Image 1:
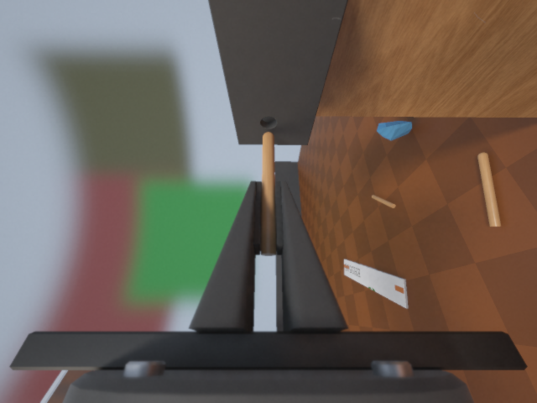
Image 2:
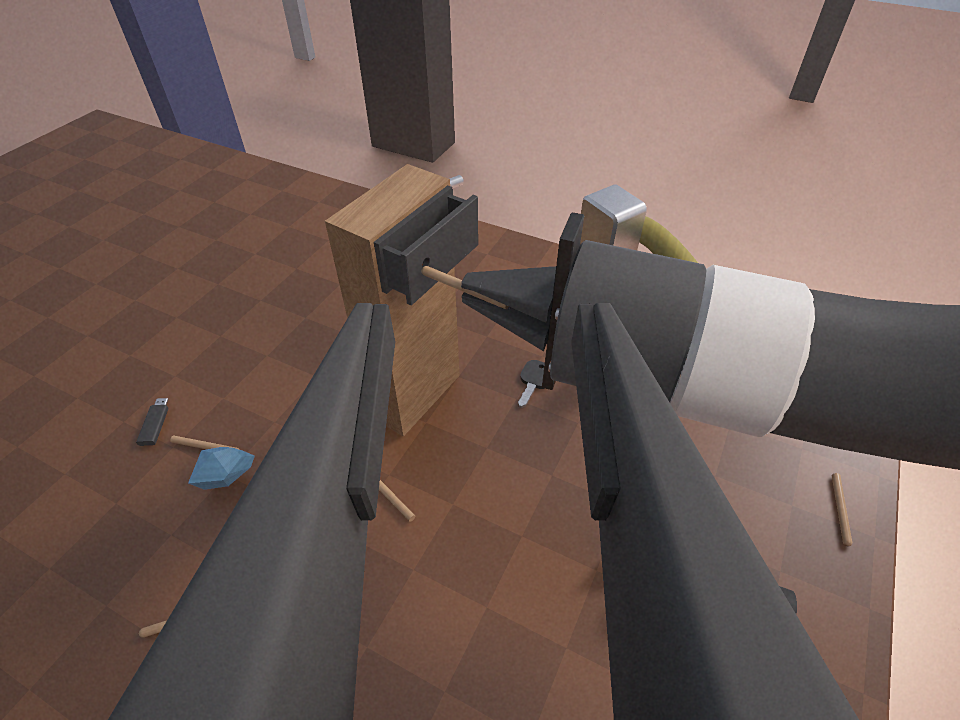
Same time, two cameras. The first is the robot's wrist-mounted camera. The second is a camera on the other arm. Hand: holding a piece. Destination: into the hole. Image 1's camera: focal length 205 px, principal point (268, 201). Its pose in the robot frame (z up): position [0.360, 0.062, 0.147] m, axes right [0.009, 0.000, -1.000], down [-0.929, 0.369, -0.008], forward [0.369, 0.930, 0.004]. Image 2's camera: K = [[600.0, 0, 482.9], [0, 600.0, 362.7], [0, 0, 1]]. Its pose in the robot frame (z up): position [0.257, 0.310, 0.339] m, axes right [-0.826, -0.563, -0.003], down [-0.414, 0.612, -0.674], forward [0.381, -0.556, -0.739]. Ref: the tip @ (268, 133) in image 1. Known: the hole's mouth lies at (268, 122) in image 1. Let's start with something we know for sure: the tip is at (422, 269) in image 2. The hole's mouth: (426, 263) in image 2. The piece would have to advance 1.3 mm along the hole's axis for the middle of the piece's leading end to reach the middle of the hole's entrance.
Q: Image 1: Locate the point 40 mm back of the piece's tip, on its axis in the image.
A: (268, 225)
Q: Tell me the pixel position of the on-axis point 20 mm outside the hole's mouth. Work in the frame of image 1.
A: (268, 166)
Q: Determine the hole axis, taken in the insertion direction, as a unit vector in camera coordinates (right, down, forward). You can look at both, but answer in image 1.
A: [0.01, -0.93, 0.38]
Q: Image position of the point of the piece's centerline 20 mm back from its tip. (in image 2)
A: (455, 283)
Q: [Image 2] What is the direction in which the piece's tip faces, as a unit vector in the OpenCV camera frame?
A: [-0.85, -0.39, 0.35]
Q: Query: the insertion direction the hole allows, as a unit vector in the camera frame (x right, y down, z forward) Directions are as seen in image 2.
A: [-0.83, -0.41, 0.37]
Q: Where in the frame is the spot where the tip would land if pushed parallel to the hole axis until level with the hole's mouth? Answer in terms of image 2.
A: (420, 268)
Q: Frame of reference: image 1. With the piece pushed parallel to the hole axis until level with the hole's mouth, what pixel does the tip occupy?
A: (268, 131)
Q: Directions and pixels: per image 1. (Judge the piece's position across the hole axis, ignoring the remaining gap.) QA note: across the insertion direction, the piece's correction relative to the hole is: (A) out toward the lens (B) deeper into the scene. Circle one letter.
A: A
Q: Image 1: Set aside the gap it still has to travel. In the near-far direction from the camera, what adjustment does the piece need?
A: Move it nearer the camera.
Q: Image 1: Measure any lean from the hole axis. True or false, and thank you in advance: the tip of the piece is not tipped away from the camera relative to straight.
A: False
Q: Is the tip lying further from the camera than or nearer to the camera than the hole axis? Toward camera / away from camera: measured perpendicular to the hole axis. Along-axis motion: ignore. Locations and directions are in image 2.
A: nearer
